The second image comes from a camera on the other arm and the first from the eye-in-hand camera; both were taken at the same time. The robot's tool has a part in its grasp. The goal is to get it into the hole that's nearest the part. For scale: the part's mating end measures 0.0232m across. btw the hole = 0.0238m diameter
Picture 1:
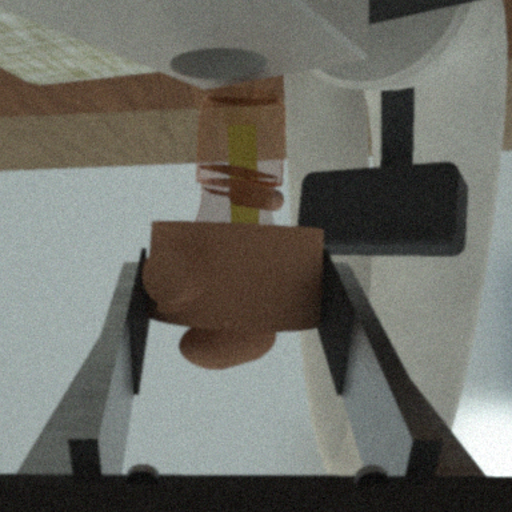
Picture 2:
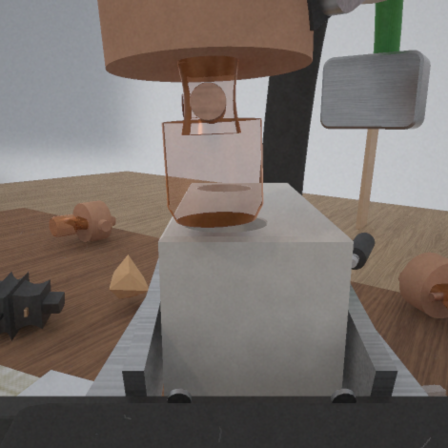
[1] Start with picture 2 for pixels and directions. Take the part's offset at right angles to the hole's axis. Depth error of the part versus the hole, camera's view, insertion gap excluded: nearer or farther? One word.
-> nearer
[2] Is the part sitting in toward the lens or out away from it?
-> in
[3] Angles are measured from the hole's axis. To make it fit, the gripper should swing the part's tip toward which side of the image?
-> Left
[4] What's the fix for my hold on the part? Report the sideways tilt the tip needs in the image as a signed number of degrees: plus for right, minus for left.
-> -2°
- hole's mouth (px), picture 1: (218, 65)
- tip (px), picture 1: (243, 97)
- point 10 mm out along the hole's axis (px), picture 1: (218, 106)
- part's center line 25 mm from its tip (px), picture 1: (238, 190)
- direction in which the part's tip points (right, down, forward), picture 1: [0.05, -1.00, 0.00]
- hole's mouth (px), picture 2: (224, 221)
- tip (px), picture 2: (216, 218)
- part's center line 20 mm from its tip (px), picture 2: (212, 135)
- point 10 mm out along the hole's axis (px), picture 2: (224, 186)
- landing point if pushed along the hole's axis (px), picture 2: (216, 235)
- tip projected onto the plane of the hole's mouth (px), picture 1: (243, 81)
